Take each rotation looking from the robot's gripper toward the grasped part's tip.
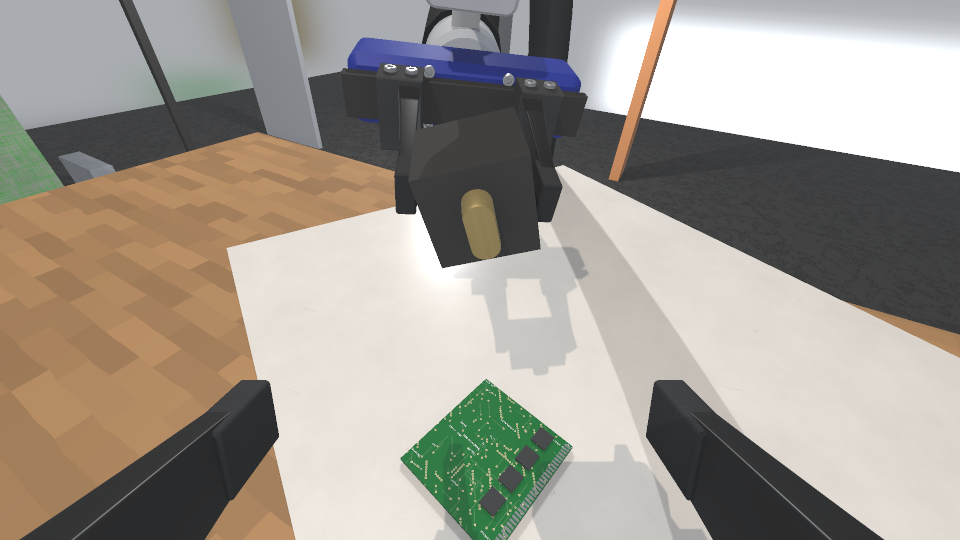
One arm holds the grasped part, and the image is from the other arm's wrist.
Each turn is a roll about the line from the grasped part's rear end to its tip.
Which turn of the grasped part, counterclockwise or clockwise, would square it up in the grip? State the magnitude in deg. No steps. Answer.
18° counterclockwise
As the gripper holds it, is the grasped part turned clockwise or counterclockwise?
clockwise
